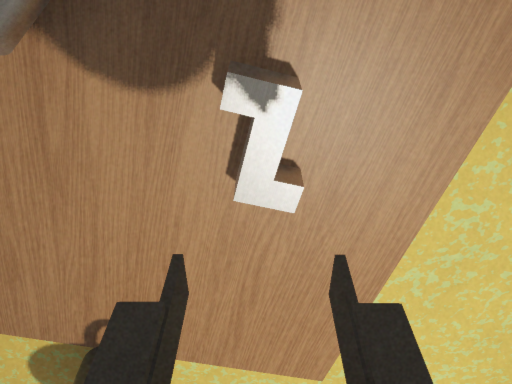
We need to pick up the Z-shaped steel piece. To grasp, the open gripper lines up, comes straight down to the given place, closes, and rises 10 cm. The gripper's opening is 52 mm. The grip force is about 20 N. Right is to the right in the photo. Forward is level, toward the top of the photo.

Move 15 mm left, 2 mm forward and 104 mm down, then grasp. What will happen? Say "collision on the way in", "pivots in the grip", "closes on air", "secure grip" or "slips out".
collision on the way in

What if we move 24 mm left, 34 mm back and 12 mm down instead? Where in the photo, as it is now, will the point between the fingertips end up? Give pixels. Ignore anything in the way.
[204, 307]

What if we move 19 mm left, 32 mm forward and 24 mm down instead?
[207, 161]

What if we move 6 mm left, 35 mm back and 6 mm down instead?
[243, 321]

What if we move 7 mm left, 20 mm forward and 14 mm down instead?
[240, 204]

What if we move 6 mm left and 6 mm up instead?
[241, 285]

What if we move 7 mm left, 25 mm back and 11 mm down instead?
[241, 296]

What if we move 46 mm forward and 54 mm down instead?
[259, 97]

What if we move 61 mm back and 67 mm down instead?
[258, 262]
